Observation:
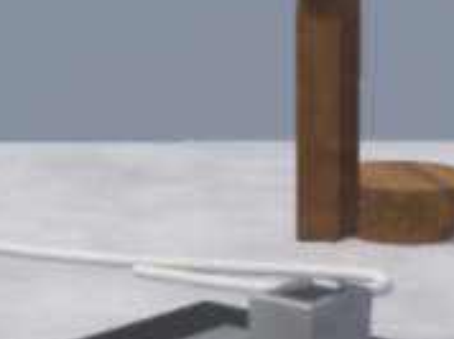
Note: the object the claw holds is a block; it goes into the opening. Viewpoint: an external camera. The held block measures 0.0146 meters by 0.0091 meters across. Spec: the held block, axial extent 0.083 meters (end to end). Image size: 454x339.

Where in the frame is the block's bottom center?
(327, 239)
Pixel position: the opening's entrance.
(311, 290)
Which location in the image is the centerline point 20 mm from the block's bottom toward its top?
(328, 142)
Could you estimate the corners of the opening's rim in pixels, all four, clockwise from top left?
(270, 293), (313, 279), (351, 287), (308, 301)
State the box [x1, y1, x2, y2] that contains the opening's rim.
[270, 279, 351, 301]
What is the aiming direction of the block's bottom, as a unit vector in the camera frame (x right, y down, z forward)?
[-0.01, 0.97, 0.24]
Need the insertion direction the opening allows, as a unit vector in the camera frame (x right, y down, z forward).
[-0.02, 0.93, 0.37]
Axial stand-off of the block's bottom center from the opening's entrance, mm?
11.5 mm
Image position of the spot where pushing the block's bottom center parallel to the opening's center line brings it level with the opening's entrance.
(326, 293)
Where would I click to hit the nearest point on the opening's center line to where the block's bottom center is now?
(312, 236)
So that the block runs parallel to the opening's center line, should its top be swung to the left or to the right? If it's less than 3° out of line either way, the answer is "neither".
neither
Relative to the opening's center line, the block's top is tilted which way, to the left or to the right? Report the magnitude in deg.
1° left
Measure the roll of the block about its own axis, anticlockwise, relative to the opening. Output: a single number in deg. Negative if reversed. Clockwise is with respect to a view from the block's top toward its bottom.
18
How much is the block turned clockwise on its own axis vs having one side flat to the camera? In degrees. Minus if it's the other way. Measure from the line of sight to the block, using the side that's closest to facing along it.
17
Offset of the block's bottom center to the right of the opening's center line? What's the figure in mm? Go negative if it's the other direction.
3.2
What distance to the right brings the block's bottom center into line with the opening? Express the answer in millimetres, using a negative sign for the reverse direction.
-3.2
